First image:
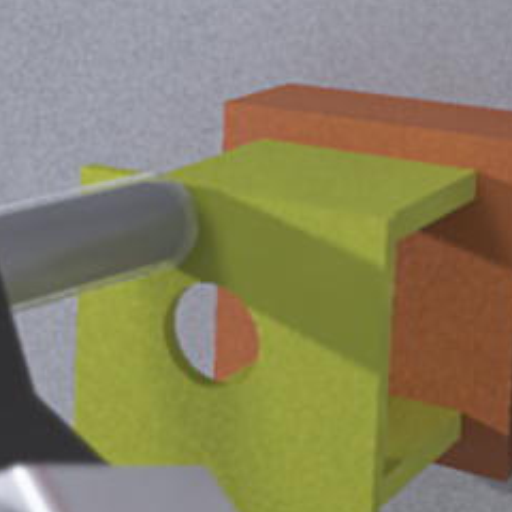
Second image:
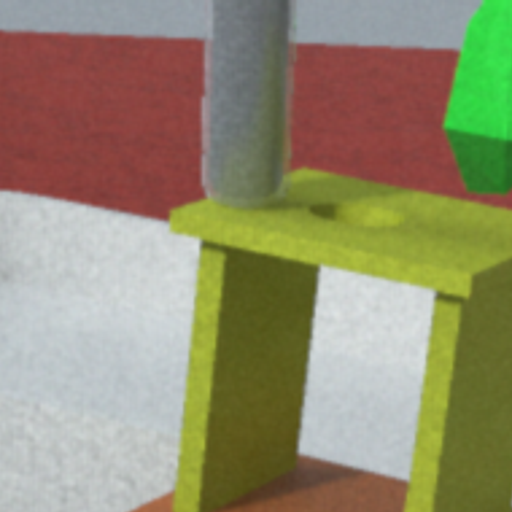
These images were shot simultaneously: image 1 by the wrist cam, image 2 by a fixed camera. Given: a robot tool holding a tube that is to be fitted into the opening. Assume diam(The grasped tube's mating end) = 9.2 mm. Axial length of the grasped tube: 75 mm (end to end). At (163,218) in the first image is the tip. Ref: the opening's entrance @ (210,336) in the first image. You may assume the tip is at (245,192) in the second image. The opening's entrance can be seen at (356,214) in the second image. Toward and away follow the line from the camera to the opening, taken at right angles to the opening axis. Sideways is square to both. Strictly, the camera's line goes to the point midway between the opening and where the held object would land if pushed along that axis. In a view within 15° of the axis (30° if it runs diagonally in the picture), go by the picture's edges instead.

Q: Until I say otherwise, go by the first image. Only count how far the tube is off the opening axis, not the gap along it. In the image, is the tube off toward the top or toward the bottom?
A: Top
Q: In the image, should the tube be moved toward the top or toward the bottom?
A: Bottom
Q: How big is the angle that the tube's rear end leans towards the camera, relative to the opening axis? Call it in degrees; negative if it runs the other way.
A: -10
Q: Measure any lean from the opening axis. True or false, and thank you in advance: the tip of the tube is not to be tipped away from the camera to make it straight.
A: False
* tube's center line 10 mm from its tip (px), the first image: (90,238)
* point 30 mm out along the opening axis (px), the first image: (28,435)
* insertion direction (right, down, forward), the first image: [0.58, -0.11, 0.81]
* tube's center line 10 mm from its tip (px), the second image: (248,101)
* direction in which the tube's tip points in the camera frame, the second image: [-0.02, 0.82, 0.58]
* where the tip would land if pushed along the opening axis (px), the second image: (244,201)
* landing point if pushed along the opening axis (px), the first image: (168,216)
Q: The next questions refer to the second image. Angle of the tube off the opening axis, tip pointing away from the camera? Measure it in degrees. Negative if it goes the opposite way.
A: 11
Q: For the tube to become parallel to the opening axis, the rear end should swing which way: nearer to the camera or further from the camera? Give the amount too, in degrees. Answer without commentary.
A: 11 degrees further
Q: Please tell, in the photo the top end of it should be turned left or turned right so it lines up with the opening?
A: right
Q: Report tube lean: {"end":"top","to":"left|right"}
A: {"end":"top","to":"left"}
